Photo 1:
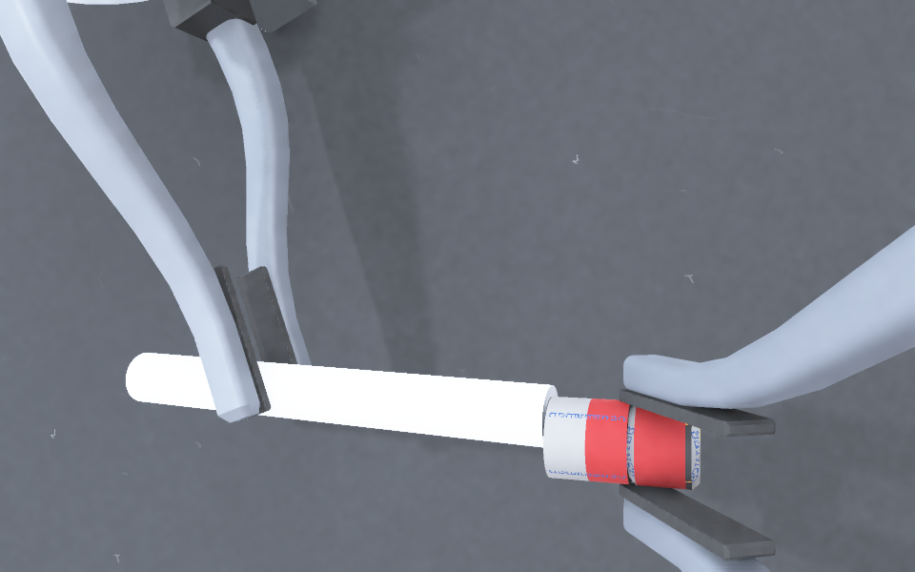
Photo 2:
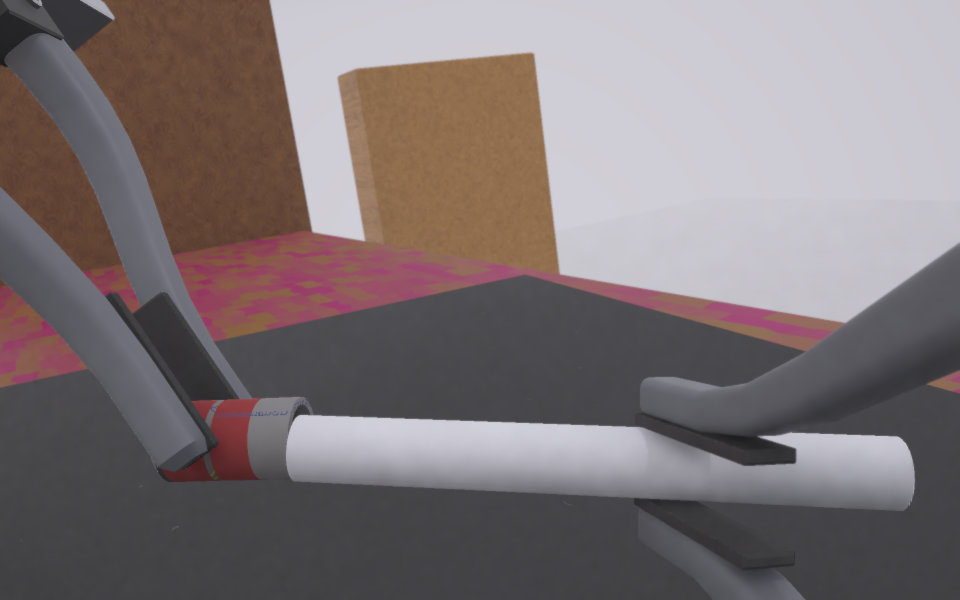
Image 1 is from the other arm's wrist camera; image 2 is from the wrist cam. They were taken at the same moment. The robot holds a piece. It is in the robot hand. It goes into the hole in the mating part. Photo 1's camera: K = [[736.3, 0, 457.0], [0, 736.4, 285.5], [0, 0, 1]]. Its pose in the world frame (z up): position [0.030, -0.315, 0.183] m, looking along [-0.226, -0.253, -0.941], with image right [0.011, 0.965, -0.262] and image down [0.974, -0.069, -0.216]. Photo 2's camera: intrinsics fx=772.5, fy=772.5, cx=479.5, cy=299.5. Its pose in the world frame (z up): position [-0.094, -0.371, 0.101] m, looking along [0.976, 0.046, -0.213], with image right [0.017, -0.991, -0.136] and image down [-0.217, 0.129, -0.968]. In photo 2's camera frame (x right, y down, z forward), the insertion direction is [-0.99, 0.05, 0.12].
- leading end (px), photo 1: (550, 416)
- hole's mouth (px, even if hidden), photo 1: (551, 436)
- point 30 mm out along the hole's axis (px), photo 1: (391, 425)
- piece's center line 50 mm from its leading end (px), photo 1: (306, 392)
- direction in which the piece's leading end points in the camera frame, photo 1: [0.92, 0.03, -0.39]
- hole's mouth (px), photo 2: (302, 437)
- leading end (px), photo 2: (298, 448)
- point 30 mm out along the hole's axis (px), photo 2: (479, 432)
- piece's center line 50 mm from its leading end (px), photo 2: (607, 461)
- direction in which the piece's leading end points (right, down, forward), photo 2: [-0.99, -0.01, 0.14]
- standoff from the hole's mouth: 0 mm
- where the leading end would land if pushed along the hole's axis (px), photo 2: (296, 448)
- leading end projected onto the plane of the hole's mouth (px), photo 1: (553, 416)

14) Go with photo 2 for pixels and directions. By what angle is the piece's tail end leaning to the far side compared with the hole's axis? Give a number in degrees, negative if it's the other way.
-1

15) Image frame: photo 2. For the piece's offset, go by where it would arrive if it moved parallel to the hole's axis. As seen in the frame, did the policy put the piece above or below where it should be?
Below

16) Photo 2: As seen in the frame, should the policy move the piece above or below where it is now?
Above

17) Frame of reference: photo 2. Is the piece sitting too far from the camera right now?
No

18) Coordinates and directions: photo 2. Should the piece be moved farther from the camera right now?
Yes

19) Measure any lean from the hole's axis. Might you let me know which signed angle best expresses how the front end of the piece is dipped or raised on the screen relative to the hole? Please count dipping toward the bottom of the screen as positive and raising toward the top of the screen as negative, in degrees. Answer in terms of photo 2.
-4°

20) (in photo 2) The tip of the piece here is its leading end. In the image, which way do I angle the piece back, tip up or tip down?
Tip down

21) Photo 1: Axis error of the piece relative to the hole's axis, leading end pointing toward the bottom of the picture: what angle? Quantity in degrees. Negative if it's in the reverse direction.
+2

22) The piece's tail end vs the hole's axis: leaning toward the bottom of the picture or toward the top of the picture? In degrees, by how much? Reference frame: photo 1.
up, 2 degrees
